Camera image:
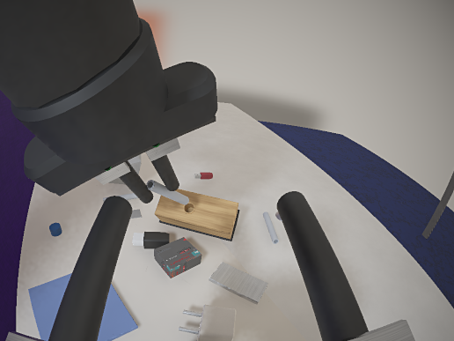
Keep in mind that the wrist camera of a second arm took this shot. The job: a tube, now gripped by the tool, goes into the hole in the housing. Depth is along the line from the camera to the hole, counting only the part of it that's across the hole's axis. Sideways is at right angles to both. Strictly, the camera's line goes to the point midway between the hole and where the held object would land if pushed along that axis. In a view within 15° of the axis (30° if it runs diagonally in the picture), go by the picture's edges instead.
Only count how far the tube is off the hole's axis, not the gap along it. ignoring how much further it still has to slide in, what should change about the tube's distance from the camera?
make it farther

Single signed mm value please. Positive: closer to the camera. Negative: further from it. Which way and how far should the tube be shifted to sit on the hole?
-3

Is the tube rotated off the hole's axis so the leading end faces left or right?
right

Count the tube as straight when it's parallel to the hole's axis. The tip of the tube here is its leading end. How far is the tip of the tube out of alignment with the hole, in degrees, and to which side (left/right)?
20 degrees, right
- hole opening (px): (188, 207)
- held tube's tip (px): (185, 200)
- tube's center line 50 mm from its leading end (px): (160, 189)
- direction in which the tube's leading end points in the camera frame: [0.41, 0.22, 0.89]
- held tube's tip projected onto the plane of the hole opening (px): (189, 210)
